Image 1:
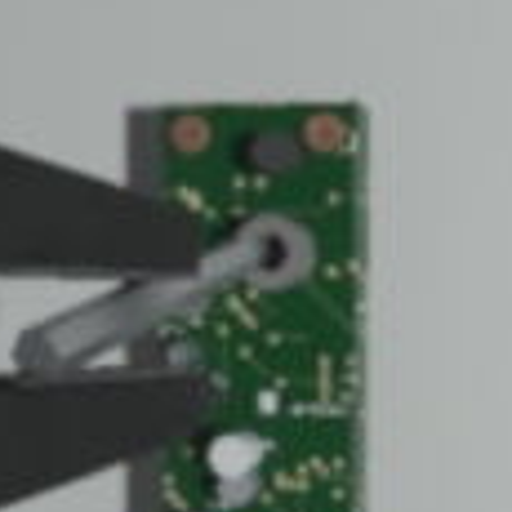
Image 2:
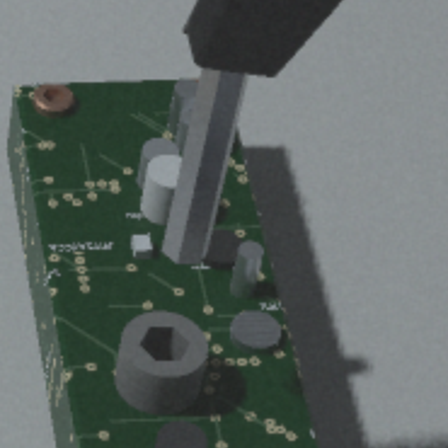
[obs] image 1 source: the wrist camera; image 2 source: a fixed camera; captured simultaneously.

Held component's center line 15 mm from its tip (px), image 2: [204, 165]
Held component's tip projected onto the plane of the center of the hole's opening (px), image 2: [166, 340]
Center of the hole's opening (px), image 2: [164, 343]
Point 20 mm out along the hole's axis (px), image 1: [239, 251]

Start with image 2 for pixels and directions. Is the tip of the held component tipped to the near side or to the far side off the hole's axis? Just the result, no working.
Near side

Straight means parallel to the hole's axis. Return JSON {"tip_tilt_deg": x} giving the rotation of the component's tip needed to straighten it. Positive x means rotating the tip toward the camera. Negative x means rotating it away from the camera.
{"tip_tilt_deg": -10}
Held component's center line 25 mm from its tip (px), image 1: [183, 283]
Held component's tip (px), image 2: [183, 253]
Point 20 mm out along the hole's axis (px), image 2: [183, 248]
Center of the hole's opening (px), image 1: [268, 252]
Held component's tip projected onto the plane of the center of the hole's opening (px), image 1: [266, 256]
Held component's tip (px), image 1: [240, 255]

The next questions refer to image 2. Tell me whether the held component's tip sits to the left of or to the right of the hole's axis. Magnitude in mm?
Right, 0.1 mm
